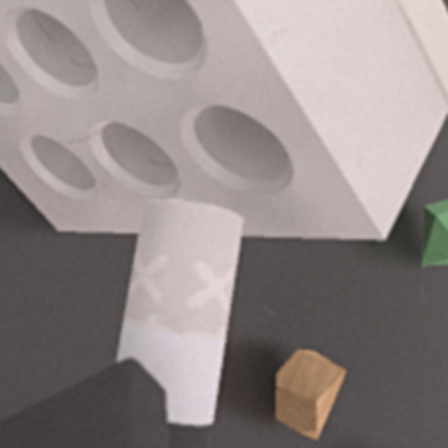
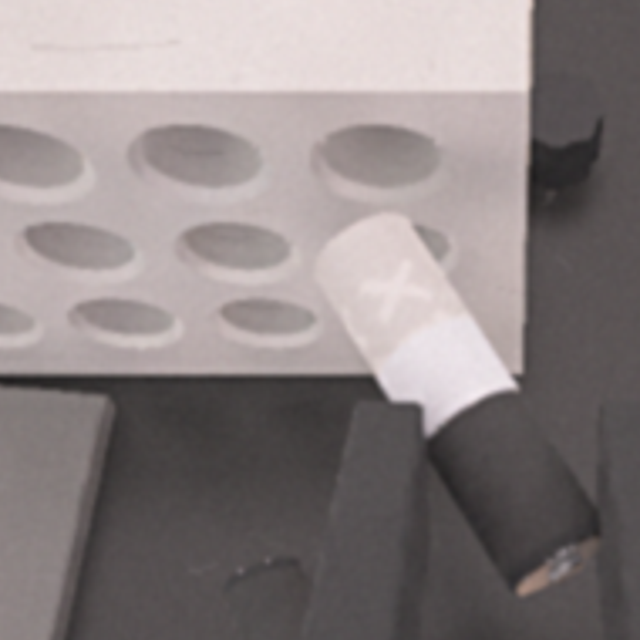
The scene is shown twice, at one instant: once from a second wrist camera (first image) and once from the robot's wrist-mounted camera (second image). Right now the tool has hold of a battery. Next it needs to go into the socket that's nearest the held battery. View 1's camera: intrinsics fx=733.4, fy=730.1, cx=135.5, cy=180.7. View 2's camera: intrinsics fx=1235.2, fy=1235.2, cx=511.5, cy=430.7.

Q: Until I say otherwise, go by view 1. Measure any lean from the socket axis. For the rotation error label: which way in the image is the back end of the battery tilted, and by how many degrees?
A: Right, 24°
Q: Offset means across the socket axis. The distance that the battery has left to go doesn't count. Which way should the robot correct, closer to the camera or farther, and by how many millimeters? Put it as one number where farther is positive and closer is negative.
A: +2.8 mm
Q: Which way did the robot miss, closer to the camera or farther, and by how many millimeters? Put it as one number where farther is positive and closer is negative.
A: -2.8 mm
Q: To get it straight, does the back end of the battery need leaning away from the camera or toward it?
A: Toward the camera
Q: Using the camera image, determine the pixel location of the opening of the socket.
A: [234, 151]
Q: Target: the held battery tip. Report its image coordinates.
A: [193, 208]
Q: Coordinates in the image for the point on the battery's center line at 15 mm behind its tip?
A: [176, 312]
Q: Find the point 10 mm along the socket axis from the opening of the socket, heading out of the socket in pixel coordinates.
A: [203, 197]
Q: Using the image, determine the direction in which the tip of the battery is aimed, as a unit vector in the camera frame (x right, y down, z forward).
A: [0.17, -0.97, 0.15]
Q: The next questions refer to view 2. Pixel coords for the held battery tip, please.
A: [361, 248]
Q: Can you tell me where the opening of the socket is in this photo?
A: [381, 166]
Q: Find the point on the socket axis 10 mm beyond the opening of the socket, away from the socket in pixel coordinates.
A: [378, 229]
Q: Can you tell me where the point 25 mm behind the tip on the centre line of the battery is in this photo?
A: [457, 399]
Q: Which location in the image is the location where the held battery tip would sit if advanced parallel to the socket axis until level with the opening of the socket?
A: [365, 157]
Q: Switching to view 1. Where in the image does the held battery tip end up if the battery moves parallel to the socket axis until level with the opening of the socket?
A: [239, 141]
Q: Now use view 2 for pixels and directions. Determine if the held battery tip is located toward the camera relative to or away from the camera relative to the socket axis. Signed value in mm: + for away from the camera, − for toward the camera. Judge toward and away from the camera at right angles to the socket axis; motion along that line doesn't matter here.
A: -1.9
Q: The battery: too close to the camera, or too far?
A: Too close
